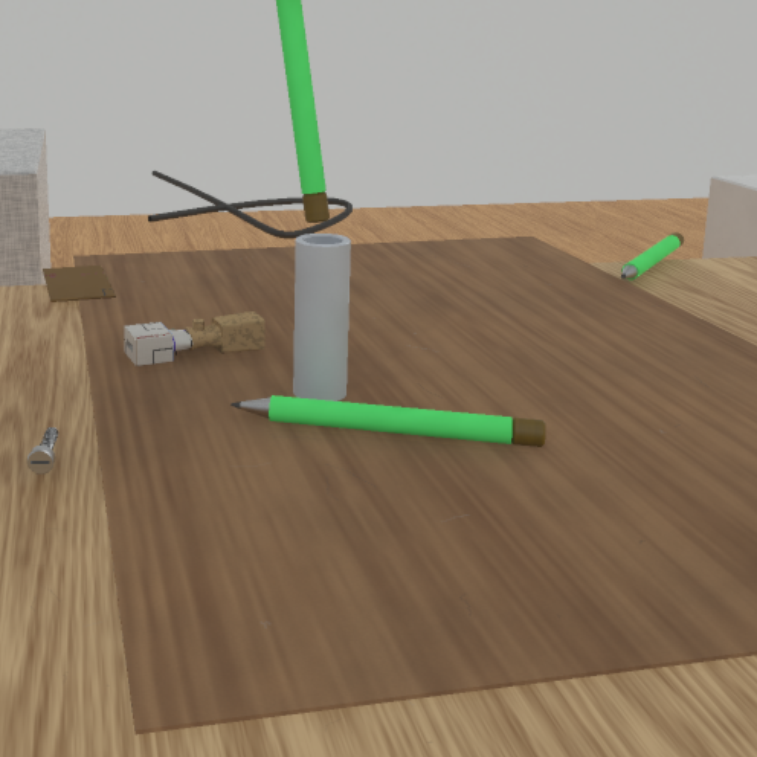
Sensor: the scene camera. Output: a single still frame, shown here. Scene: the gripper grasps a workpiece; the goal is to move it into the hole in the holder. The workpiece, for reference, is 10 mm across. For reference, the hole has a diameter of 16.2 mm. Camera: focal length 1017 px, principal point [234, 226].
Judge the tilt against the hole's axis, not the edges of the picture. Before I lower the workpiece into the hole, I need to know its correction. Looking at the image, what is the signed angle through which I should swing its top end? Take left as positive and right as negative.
-9°
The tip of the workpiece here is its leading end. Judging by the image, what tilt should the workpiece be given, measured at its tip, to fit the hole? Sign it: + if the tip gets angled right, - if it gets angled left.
-9°
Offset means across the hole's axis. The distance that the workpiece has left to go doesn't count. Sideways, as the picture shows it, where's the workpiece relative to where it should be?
Too far left
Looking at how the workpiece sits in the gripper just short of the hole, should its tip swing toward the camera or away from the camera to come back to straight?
Its tip should swing 6° away from the camera.
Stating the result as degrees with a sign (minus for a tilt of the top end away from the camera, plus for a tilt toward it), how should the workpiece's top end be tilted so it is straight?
+6°
